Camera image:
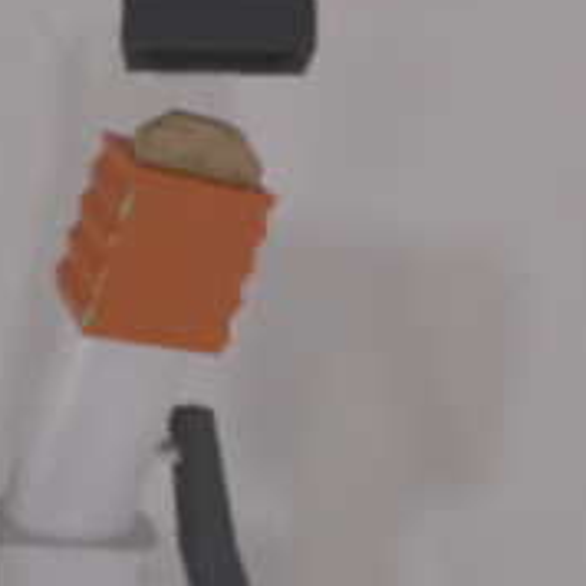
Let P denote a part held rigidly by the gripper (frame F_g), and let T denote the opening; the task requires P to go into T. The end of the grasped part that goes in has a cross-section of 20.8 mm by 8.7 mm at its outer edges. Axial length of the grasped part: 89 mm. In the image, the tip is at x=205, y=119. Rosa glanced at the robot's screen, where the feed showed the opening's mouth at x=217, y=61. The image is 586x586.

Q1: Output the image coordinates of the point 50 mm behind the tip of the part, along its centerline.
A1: x=95, y=435

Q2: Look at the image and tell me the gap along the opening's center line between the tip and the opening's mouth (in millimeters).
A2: 7.6 mm

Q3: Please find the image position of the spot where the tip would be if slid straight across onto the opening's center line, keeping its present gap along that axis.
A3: x=216, y=112

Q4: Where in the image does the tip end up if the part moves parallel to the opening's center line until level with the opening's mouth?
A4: x=206, y=70

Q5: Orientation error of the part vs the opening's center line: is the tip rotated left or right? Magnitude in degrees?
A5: right, 18°

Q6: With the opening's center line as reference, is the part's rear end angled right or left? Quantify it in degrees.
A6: left, 18°

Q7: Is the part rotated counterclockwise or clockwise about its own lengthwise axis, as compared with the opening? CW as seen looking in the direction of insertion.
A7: clockwise

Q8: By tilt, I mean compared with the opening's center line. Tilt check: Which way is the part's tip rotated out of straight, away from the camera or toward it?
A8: The tip is rotated 22° toward the camera.

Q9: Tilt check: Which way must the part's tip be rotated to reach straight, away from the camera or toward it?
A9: The tip must be rotated 22° away from the camera.

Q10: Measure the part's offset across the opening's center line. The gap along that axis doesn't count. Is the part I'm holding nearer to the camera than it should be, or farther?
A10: It's farther than it should be.
